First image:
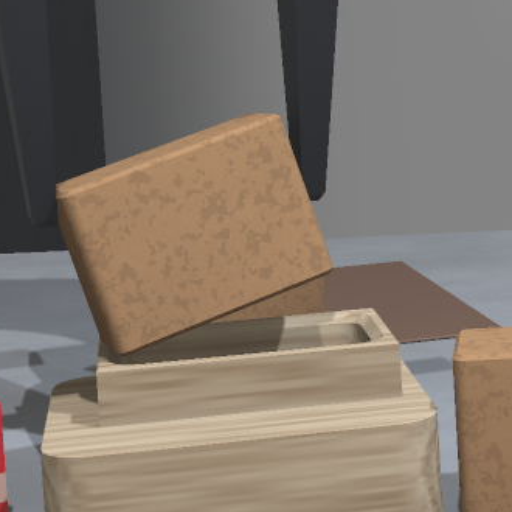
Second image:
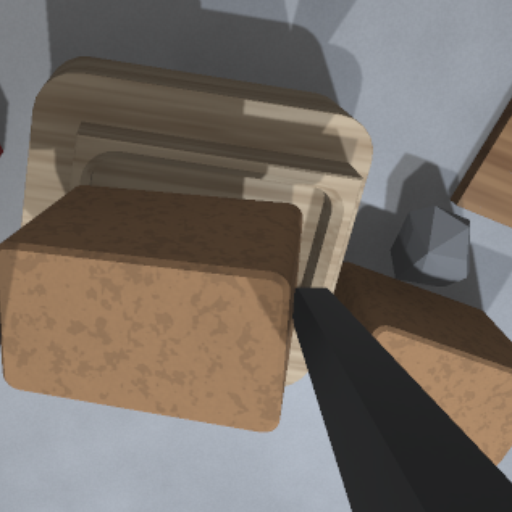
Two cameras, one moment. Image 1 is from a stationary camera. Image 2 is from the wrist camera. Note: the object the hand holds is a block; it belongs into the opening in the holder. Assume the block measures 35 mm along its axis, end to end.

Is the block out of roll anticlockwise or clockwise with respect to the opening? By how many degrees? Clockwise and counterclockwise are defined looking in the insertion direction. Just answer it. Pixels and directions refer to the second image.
anticlockwise, 9°
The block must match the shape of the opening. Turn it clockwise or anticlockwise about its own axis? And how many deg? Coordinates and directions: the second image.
clockwise, 9°
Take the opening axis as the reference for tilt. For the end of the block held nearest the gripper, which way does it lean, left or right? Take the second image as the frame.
left
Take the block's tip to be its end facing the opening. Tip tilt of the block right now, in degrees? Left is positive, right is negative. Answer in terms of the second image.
-15°
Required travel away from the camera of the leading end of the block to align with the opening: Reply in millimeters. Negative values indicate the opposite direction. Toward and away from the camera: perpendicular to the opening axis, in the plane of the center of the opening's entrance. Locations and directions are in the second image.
1.5
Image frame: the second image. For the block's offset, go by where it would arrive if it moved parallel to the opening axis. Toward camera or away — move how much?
1.5 mm away from the camera.
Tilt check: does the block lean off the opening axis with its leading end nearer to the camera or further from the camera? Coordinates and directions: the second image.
further
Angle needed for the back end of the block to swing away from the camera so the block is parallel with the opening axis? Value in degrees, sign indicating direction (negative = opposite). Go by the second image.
5
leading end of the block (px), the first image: (217, 307)
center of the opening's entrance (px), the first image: (244, 337)
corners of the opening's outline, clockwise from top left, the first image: (118, 334), (358, 312), (377, 339), (117, 364)
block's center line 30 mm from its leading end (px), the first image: (169, 174)
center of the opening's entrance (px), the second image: (203, 245)
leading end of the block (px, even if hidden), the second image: (181, 256)
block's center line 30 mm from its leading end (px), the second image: (140, 323)
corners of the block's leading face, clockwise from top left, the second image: (76, 187), (298, 207), (289, 326), (79, 298)
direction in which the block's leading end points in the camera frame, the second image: [0.27, -0.30, 0.92]
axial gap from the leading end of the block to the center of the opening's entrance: 6.8 mm
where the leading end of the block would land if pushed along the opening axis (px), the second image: (180, 242)
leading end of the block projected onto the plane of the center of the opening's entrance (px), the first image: (219, 339)
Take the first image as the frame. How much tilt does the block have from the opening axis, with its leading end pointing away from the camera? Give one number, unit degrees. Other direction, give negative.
0
